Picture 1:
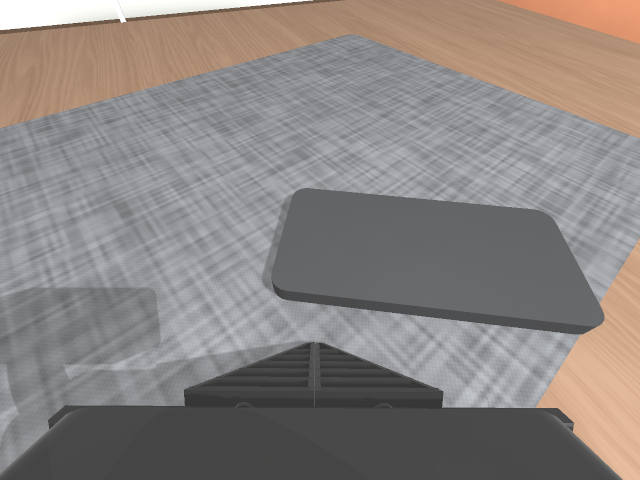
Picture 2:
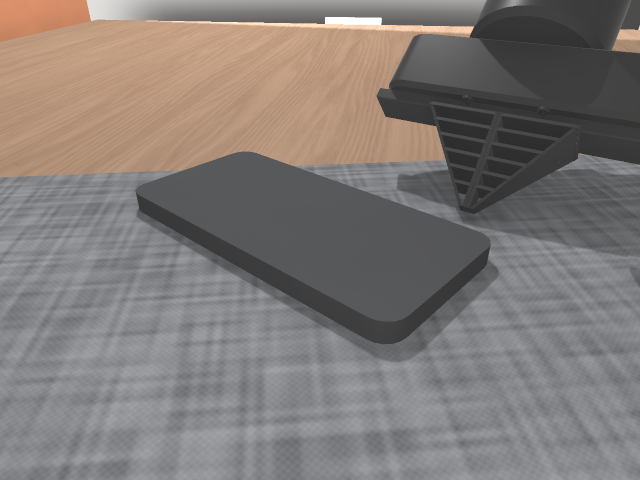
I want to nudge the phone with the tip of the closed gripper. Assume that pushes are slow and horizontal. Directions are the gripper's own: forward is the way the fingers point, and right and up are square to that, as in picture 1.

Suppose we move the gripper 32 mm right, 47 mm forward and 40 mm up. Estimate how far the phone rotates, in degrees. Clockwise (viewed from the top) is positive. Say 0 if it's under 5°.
23

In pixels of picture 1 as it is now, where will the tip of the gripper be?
(375, 236)
